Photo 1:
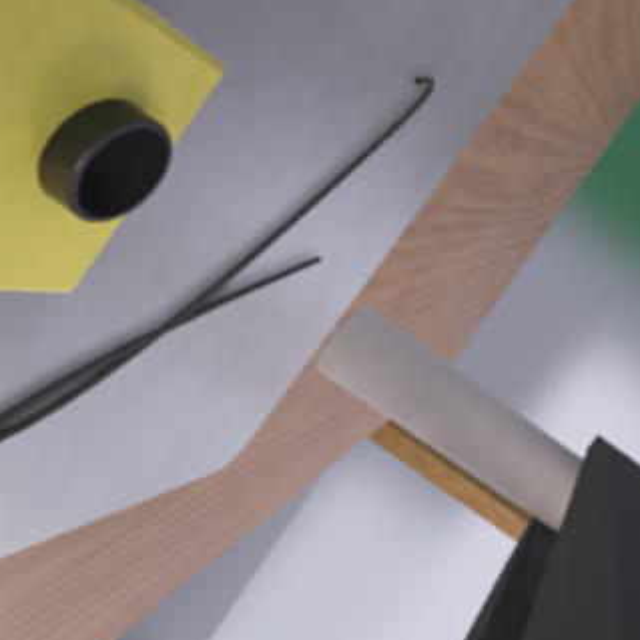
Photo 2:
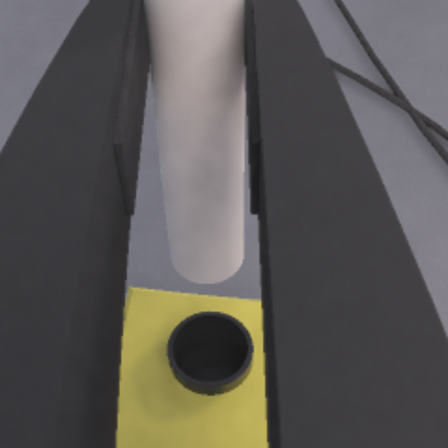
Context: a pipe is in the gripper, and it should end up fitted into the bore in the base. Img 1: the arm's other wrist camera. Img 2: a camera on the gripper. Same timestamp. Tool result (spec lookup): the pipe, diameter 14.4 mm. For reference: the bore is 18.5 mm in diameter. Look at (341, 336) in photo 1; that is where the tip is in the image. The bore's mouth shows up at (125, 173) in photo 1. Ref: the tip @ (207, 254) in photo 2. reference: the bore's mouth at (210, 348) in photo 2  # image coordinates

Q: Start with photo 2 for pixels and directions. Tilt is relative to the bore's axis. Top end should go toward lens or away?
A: toward
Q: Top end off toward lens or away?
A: away
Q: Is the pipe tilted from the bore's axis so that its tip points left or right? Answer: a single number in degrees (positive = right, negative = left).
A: -1.1
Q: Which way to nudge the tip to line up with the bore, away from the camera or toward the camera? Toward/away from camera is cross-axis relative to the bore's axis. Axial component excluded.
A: Toward
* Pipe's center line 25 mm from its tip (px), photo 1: (457, 416)
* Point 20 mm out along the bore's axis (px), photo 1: (225, 246)
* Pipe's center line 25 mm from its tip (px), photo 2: (202, 169)
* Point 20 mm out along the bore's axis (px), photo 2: (206, 312)
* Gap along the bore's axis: 4.44 cm
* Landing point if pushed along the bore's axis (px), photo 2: (215, 344)
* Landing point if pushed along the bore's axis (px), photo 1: (125, 181)
